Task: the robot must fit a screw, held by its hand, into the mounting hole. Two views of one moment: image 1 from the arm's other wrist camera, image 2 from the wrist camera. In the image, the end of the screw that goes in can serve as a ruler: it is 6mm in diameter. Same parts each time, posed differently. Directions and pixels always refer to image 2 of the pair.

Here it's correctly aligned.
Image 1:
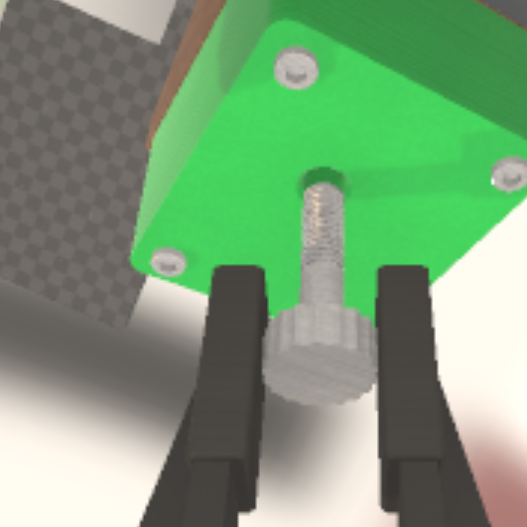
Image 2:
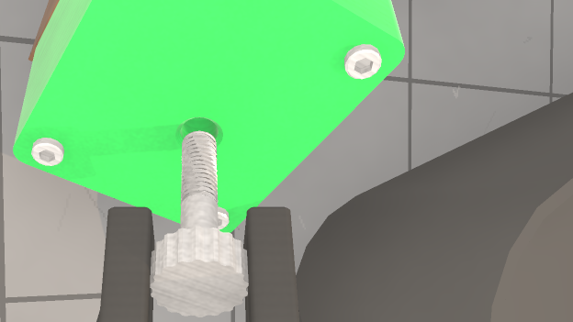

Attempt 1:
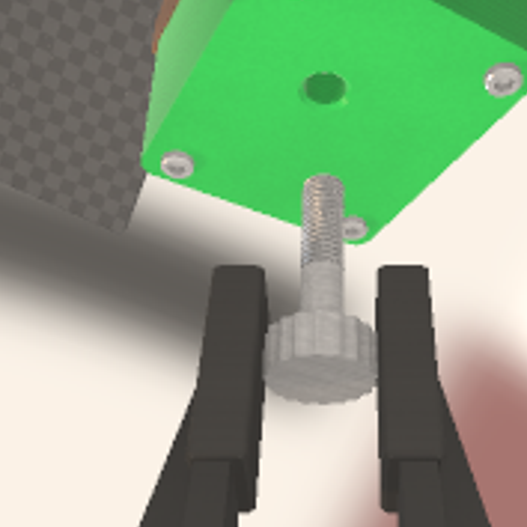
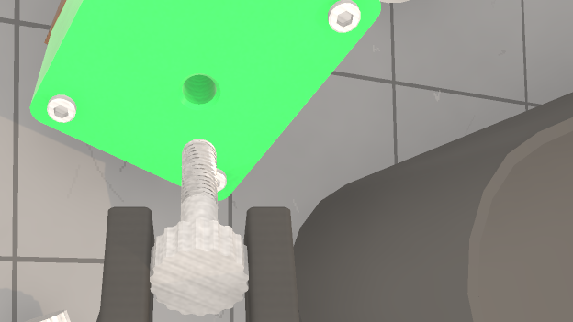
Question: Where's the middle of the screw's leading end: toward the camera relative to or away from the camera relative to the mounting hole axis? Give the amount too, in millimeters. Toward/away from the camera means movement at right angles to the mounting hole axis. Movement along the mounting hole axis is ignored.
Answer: Away, 0.1 mm

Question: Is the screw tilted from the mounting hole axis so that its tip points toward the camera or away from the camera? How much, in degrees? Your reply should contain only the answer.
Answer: 0 deg

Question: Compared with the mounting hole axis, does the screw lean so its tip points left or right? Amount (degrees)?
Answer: 0 deg

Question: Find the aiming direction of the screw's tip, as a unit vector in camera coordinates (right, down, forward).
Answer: [0.00, -0.72, 0.69]

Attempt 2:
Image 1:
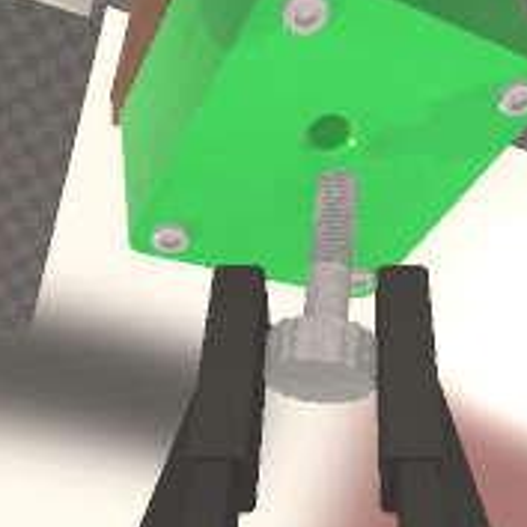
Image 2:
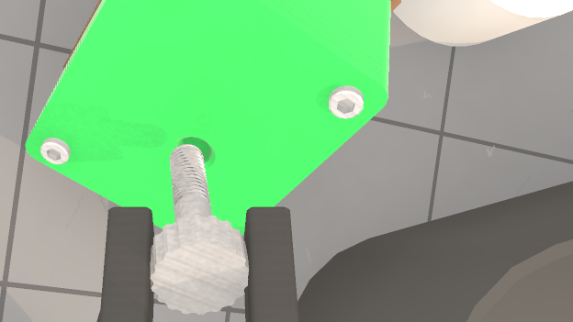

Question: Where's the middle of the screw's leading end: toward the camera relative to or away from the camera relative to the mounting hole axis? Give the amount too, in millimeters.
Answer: Toward, 3.5 mm

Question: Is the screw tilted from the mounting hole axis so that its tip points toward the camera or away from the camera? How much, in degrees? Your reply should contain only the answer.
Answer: Away, 11 deg

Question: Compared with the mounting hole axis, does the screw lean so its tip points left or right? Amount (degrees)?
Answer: Left, 13 deg

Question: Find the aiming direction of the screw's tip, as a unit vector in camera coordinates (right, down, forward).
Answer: [-0.08, -0.68, 0.73]

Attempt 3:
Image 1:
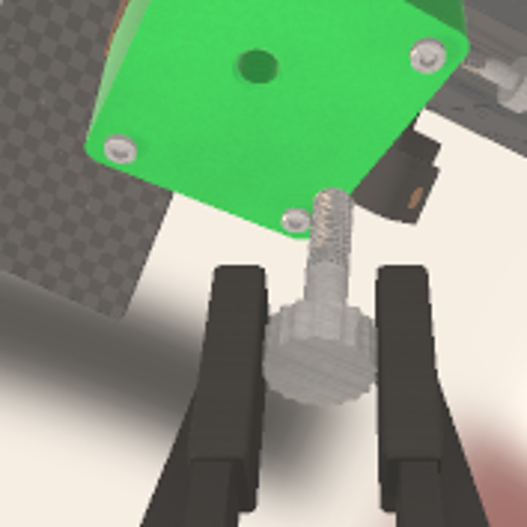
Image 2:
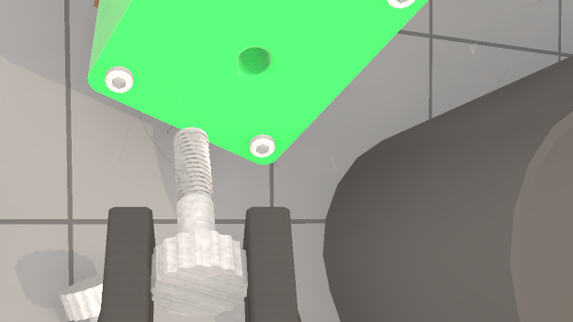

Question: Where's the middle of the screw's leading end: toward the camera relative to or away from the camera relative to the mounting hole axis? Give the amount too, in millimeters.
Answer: Toward, 4.3 mm

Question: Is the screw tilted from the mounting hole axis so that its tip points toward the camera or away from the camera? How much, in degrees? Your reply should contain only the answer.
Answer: Toward, 3 deg

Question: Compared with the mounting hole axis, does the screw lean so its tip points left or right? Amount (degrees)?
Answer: Left, 3 deg

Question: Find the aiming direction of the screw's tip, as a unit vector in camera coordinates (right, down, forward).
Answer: [-0.05, -0.83, 0.56]

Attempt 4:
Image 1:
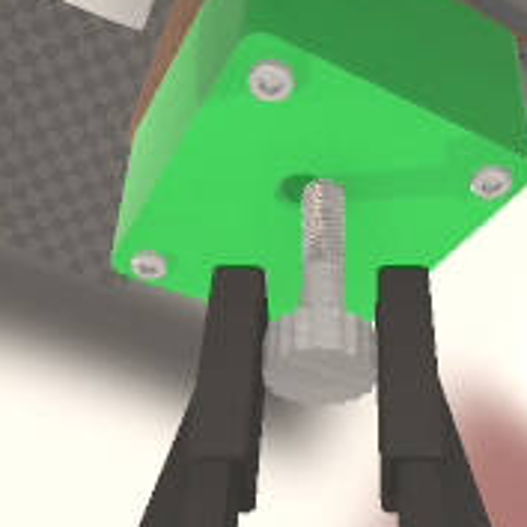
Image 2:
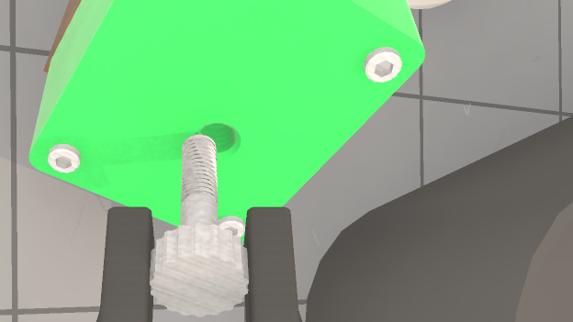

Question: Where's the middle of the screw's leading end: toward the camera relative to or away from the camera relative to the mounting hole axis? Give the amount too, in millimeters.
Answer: Away, 0.7 mm

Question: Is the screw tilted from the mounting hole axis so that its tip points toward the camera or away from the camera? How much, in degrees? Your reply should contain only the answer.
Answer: 0 deg

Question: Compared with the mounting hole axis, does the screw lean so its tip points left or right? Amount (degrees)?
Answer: 0 deg

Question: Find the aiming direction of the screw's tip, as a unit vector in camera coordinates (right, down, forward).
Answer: [0.00, -0.76, 0.64]
